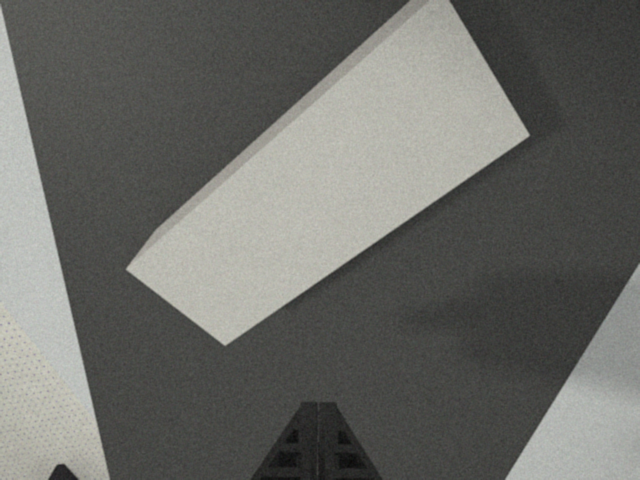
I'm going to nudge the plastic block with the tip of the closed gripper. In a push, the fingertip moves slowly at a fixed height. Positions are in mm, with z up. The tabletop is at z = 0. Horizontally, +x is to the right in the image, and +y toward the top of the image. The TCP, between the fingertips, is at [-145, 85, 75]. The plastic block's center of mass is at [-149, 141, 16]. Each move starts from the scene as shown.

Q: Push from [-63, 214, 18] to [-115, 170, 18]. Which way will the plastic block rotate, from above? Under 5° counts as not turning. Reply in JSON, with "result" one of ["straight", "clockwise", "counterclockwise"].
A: {"result": "straight"}

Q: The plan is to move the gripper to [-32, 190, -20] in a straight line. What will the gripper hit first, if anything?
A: The plastic block

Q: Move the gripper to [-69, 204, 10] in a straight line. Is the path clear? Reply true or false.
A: false

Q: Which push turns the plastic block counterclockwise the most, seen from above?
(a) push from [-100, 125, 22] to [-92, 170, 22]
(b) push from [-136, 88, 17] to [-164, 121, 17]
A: (a)
